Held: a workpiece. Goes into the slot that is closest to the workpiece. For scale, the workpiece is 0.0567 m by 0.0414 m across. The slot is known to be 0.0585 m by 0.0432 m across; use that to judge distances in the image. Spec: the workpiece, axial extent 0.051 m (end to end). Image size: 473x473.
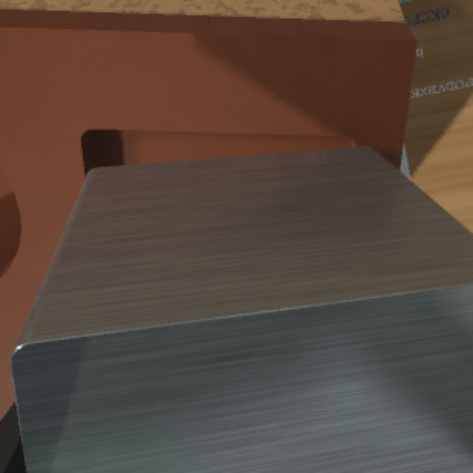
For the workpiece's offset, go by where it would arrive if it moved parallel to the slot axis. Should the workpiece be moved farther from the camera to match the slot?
Yes

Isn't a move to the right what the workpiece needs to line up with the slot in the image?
No

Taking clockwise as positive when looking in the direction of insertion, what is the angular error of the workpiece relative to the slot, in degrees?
-2°

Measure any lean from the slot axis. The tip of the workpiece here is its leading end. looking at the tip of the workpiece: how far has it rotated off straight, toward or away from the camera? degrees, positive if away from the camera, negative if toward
+11°

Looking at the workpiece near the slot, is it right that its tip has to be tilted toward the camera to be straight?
Yes

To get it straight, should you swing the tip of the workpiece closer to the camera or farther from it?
closer

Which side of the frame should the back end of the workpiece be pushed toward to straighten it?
Left

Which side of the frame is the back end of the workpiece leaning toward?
Right

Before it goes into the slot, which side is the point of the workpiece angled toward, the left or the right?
It's angled toward the left.
